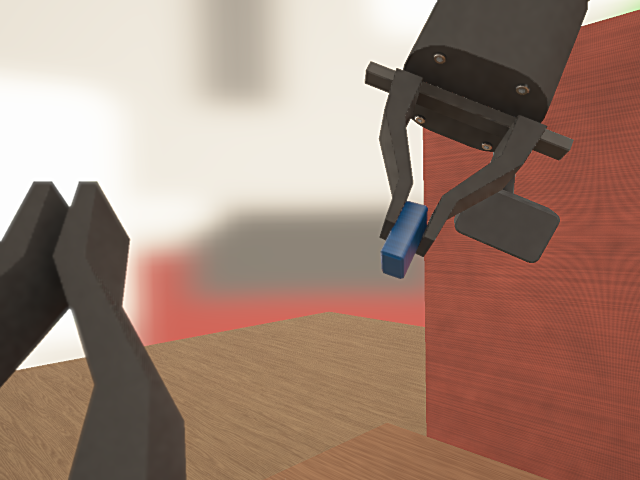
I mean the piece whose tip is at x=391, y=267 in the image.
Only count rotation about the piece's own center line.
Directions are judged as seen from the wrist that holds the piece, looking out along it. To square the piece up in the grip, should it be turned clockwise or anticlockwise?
anticlockwise
